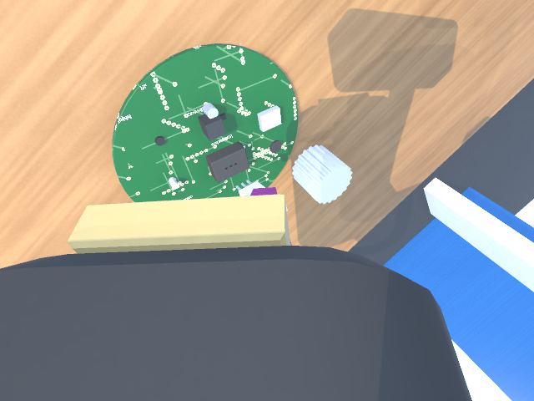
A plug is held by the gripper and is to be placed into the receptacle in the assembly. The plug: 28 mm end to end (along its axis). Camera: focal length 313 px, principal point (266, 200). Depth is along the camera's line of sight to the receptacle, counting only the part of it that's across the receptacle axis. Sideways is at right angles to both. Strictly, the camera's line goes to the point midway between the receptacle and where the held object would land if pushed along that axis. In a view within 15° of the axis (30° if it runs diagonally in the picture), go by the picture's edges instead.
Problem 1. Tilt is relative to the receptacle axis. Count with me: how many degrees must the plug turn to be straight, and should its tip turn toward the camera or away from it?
12 degrees, toward the camera.
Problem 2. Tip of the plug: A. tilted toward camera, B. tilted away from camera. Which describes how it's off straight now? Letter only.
B
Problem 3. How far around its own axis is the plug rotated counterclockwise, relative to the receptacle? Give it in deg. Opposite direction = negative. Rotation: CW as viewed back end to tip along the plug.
0
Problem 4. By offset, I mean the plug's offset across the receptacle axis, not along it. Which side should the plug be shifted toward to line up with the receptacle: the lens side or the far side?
the far side
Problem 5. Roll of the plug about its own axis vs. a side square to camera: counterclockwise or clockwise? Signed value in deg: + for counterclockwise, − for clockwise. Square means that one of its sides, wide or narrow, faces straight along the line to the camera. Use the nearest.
-26
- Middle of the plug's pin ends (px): (241, 183)
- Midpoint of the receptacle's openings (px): (231, 166)
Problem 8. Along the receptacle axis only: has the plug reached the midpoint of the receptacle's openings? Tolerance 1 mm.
No
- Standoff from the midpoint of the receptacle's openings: 23 mm
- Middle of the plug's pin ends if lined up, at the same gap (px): (253, 194)
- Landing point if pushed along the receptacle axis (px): (219, 155)
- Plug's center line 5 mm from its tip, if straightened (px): (247, 190)
